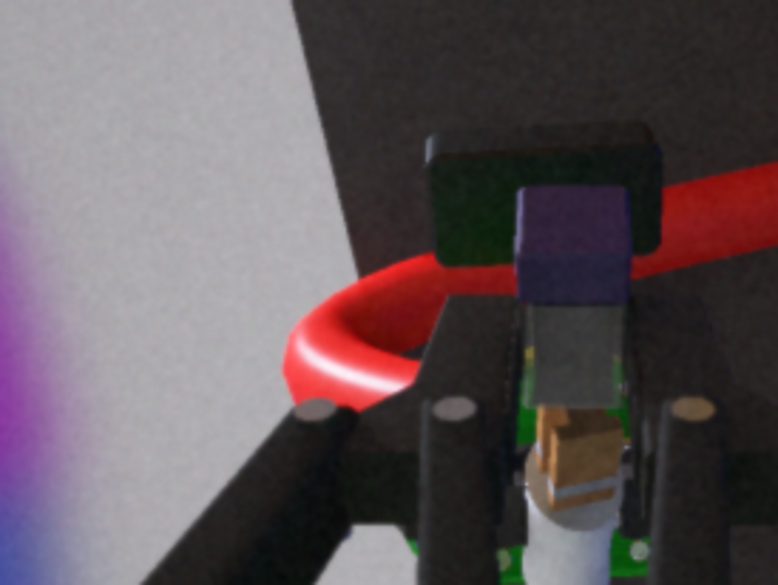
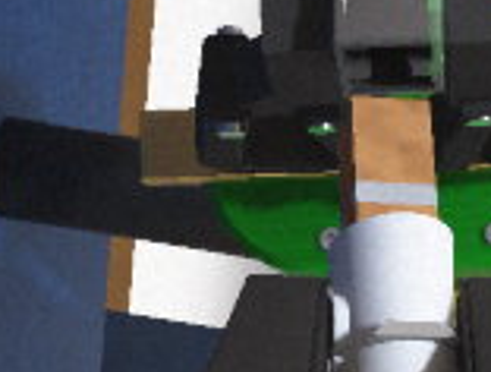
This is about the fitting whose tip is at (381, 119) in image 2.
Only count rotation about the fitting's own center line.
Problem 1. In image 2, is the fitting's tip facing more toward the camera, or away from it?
Away

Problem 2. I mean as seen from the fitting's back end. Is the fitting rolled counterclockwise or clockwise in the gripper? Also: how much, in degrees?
Clockwise, 13°

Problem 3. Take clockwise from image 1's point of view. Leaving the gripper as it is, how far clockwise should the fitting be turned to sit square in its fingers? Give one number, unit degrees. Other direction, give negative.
+13

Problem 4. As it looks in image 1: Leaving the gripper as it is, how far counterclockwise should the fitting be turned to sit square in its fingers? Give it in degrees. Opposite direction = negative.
-13

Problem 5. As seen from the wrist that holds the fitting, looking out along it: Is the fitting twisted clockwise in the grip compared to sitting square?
Yes
